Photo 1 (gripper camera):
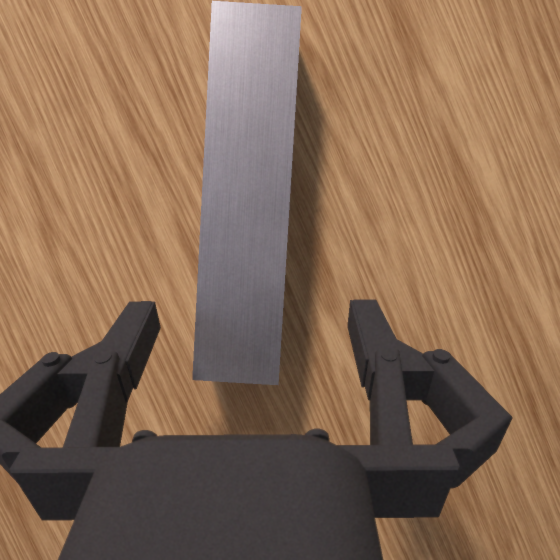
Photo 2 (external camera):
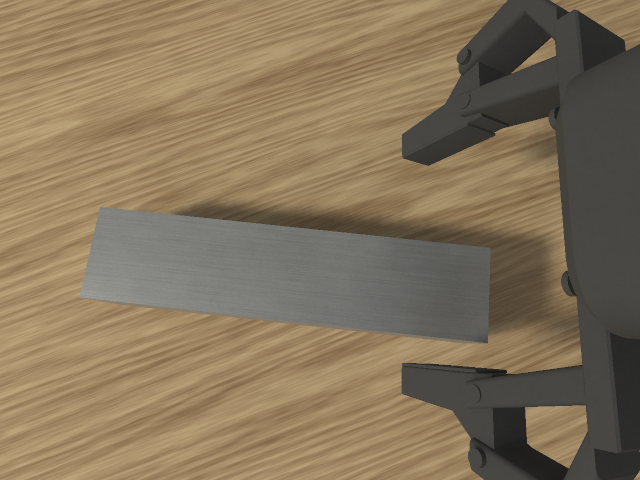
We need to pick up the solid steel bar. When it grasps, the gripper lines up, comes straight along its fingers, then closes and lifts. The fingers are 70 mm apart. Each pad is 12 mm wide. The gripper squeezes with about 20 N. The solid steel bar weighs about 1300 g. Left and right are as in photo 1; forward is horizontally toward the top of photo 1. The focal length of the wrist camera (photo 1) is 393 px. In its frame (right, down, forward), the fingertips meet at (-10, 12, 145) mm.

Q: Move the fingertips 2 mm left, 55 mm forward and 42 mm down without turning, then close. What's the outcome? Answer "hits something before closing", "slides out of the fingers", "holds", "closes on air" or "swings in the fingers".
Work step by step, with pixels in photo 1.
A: Open fingertips: (180, 185) and (330, 183)
Their height above the table: 7 mm
Way in: clear.
The fingers overlap it by 29 mm from their tips.
Width at the pads: 37 mm
Once gripped, the pads press on it head-on.
Weight: about 1300 g
Center of mass: (248, 202)
The pads can hold that.
Answer: holds

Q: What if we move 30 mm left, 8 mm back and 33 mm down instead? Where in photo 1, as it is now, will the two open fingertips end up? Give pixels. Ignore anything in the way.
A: (115, 323) and (270, 321)
